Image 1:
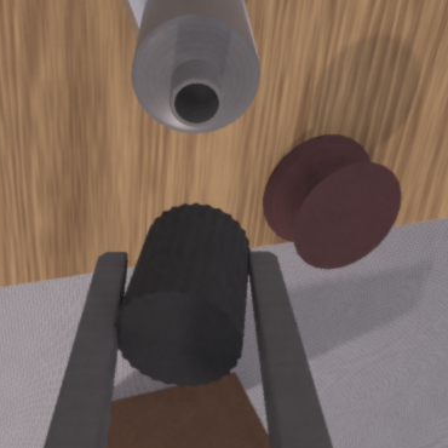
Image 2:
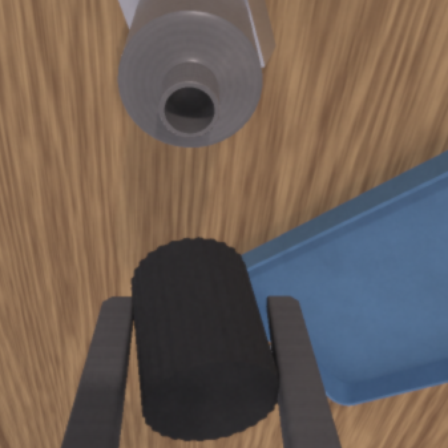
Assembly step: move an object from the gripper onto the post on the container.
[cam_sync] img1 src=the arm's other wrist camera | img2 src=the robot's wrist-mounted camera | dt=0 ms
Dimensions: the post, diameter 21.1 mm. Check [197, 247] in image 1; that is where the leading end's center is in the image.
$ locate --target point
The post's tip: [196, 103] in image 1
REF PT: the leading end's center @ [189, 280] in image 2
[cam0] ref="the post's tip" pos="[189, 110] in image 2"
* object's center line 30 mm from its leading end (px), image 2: [211, 394]

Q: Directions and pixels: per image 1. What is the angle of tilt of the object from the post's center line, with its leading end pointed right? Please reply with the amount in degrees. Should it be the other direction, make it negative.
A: 8

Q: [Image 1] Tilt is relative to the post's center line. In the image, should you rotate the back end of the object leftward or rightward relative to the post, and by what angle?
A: Rightward, 8°
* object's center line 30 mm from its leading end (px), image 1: [178, 334]

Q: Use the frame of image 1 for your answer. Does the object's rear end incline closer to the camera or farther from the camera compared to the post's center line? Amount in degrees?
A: closer, 6°

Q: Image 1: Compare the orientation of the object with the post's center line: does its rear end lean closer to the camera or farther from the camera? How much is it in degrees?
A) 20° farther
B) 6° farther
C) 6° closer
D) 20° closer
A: C
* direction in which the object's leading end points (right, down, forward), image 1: [0.13, -0.48, 0.87]
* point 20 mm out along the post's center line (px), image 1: [197, 129]
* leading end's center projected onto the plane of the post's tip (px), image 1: [194, 97]
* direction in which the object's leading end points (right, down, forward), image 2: [-0.16, -0.64, 0.75]

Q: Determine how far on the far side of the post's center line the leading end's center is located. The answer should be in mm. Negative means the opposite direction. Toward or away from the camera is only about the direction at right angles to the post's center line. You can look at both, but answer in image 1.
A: -2.7

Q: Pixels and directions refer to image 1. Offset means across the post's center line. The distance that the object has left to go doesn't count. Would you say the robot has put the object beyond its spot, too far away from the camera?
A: No
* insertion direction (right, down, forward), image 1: [-0.02, -0.57, 0.82]
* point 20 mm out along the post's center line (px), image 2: [188, 137]
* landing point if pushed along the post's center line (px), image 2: [192, 117]
